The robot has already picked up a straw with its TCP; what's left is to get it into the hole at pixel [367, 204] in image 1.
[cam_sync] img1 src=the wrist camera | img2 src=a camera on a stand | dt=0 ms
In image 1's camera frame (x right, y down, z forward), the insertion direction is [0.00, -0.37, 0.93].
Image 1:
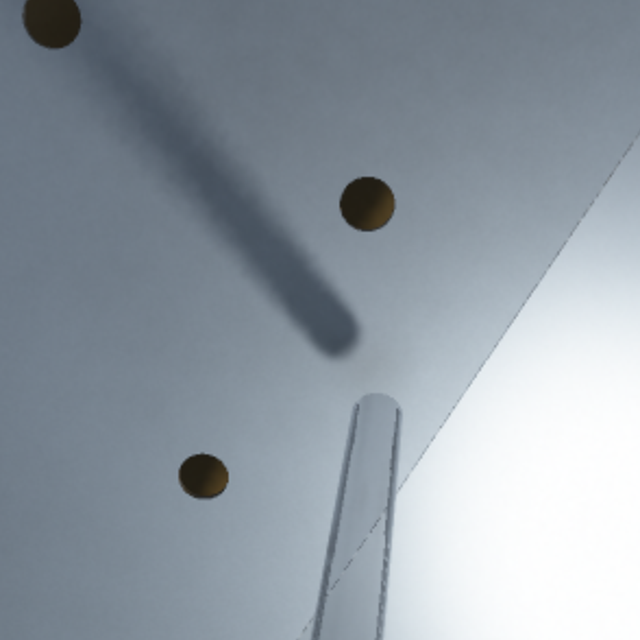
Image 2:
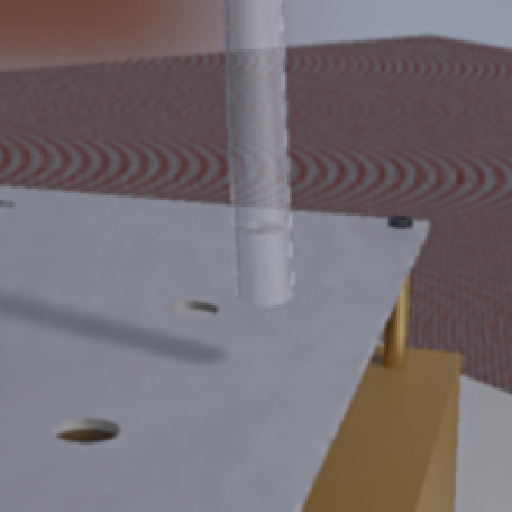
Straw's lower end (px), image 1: [377, 416]
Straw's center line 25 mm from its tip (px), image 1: [367, 489]
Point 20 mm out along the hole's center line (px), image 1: [371, 232]
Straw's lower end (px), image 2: [264, 295]
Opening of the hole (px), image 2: [191, 309]
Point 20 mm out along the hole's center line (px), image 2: [194, 194]
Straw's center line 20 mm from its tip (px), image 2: [259, 169]
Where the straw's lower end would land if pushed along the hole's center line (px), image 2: [262, 372]
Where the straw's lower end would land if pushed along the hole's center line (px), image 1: [374, 390]
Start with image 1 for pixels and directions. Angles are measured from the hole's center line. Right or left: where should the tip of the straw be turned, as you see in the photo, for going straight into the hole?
left
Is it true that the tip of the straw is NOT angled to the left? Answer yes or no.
yes
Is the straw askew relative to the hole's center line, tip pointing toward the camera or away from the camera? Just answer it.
Toward
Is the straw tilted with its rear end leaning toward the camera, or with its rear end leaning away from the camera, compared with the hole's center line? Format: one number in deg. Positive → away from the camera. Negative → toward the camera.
3
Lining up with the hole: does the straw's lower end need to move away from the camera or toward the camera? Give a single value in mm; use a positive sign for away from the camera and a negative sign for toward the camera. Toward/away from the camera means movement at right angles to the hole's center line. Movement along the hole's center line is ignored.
-33.2
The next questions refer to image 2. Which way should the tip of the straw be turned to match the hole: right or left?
Left
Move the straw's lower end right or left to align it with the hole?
Left
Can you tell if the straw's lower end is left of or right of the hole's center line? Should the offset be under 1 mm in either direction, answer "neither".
Right
